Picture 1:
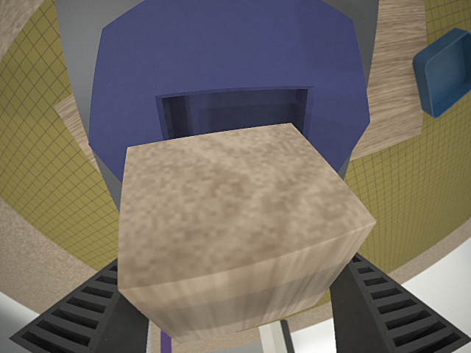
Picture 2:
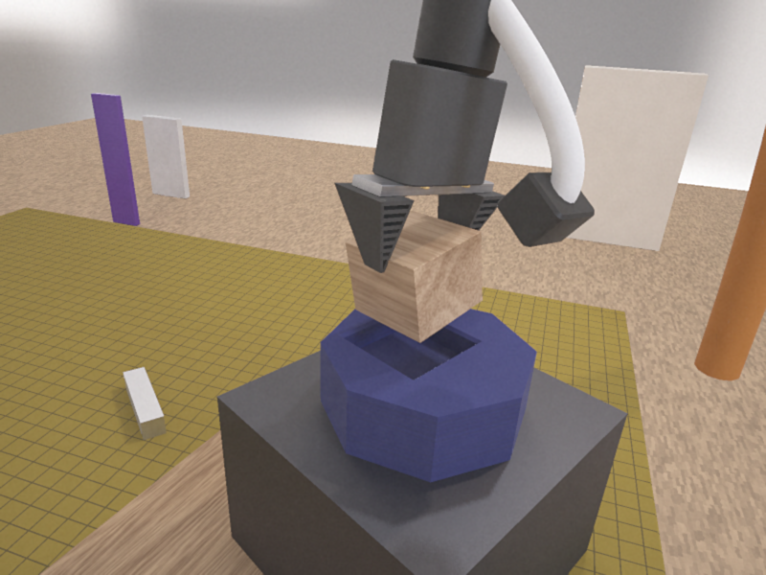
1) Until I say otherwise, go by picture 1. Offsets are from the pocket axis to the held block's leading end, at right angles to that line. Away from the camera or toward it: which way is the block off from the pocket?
away
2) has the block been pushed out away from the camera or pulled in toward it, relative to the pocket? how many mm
pushed out away from the camera, 4.3 mm
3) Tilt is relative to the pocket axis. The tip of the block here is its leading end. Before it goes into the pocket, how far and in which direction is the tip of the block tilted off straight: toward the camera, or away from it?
3° toward the camera
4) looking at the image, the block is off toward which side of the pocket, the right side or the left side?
the left side
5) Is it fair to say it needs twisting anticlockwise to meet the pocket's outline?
Yes
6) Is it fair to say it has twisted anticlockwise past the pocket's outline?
No
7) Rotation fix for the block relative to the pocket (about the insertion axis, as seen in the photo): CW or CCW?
CCW
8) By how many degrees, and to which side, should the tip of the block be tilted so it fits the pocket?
9° to the right
